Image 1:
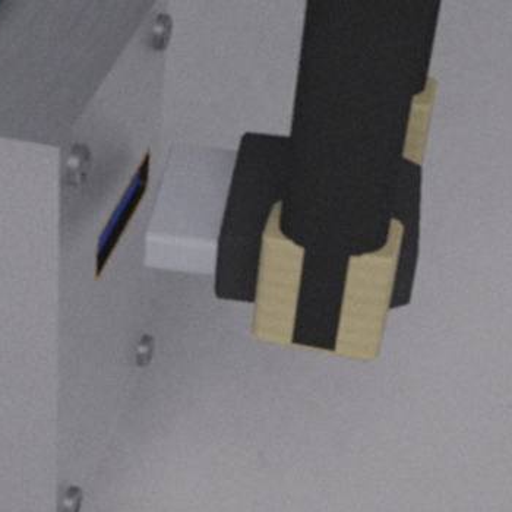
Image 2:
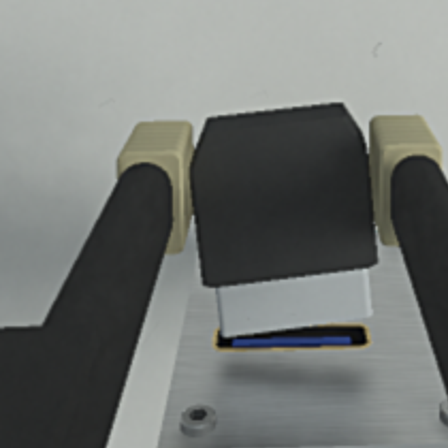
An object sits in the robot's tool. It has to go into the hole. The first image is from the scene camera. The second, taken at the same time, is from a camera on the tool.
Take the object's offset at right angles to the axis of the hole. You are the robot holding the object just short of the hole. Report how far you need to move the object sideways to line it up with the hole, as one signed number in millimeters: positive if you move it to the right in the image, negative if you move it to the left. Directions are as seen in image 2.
-0.7 mm
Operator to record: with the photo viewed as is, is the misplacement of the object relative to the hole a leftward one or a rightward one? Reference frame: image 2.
Rightward
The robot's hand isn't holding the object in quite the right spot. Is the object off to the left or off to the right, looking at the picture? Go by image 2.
It's off to the right.
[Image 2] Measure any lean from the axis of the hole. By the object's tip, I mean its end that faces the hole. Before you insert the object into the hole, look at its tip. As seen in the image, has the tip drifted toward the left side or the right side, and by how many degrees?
The right side, 7 degrees
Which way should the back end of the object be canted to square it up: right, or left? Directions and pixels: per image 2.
It should be canted right.
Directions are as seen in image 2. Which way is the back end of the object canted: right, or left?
It's canted left.
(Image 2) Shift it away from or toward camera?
Away
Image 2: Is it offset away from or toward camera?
Toward
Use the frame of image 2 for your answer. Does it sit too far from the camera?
No.
